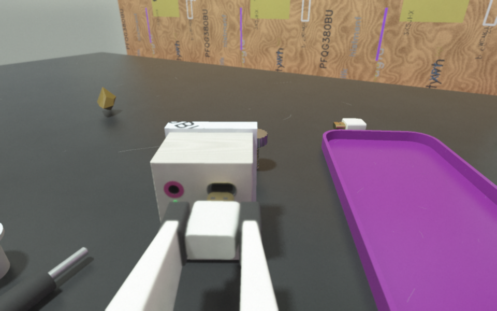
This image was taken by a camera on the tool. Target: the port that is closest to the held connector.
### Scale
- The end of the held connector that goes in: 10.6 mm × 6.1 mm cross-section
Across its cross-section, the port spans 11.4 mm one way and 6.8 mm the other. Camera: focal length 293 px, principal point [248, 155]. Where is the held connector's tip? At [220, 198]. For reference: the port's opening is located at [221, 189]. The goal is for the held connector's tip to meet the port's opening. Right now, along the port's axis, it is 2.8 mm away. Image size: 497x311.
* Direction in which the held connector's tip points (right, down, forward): [0.04, -0.42, 0.90]

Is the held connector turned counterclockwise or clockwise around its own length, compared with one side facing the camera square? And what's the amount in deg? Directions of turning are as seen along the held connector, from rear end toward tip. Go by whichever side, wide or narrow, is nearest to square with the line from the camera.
13° counterclockwise
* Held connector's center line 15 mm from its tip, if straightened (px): [216, 223]

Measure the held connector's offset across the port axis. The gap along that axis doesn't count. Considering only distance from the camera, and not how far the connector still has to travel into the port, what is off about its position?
It is too far from the camera

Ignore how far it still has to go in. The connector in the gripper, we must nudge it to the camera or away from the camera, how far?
To the camera, 2.2 mm.
